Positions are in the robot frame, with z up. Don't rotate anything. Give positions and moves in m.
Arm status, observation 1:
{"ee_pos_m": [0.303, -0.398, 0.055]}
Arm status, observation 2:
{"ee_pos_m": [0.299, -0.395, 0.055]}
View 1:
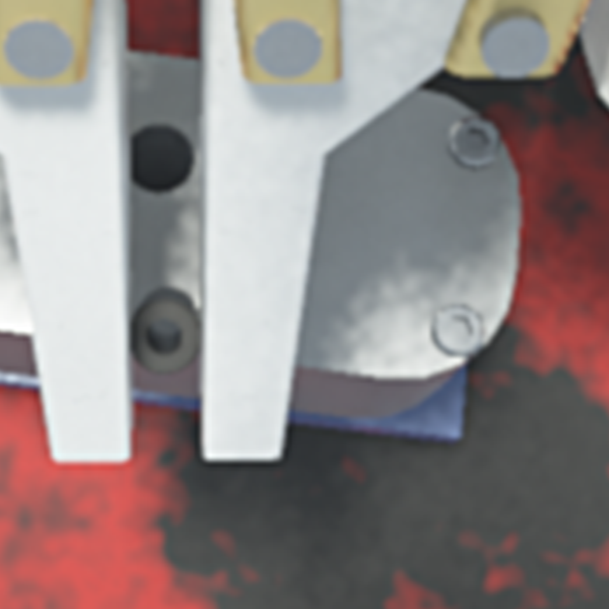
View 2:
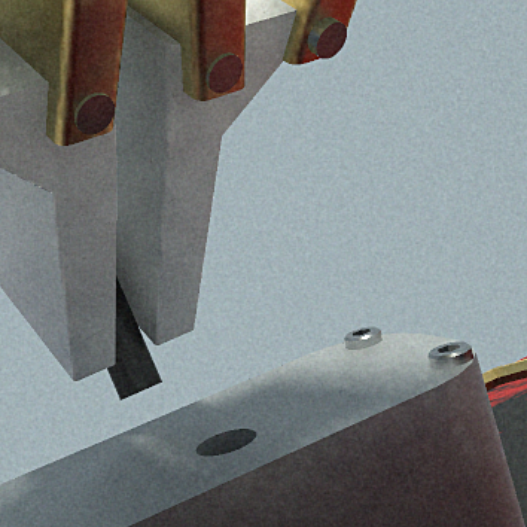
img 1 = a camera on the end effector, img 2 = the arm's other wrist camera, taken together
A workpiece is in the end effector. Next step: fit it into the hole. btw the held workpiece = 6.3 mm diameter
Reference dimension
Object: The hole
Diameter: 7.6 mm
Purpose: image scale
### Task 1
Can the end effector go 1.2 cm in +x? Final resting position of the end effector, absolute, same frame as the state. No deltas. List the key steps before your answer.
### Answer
Now at [0.299, -0.395, 0.055]
Move by [0.012, 0.000, 0.000]
x: 0.299 + 0.012 = 0.311
y: -0.395 + 0.000 = -0.395
z: 0.055 + 0.000 = 0.055
So: [0.311, -0.395, 0.055]

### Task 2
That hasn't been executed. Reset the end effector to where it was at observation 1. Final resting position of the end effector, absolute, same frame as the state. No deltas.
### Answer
[0.303, -0.398, 0.055]
